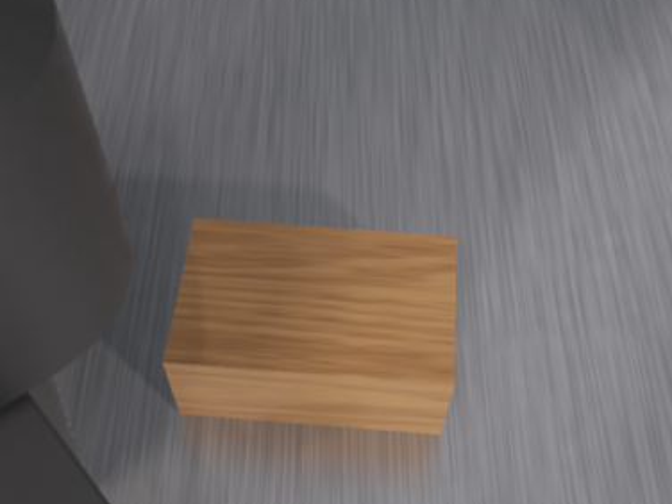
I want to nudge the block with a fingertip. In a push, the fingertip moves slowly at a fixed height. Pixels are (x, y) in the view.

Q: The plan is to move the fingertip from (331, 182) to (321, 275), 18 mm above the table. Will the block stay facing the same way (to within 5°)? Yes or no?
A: Yes
